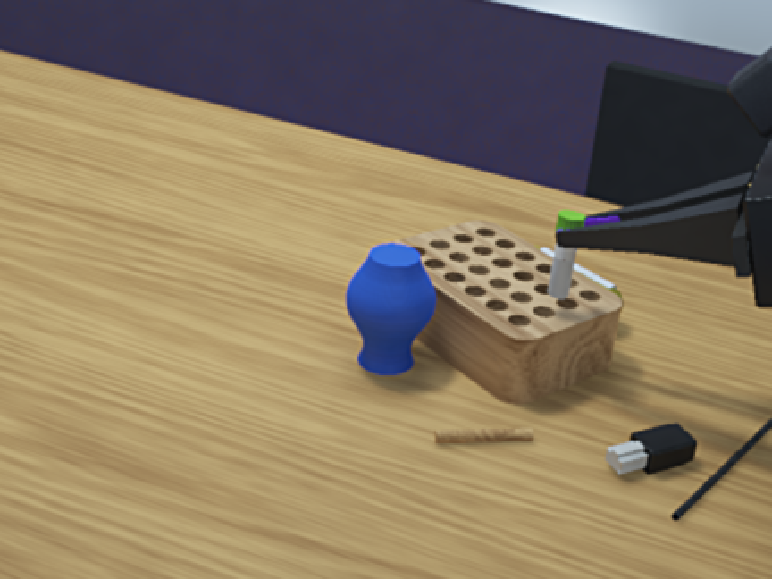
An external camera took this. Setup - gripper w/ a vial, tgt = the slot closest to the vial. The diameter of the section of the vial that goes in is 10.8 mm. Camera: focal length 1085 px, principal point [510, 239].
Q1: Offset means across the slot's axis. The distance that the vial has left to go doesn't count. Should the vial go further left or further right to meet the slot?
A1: left
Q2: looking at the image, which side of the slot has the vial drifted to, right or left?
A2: right
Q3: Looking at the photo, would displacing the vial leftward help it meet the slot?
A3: Yes
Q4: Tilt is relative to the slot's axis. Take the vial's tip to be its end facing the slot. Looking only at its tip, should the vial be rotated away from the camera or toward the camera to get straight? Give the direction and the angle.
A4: Away from the camera, 4.8°
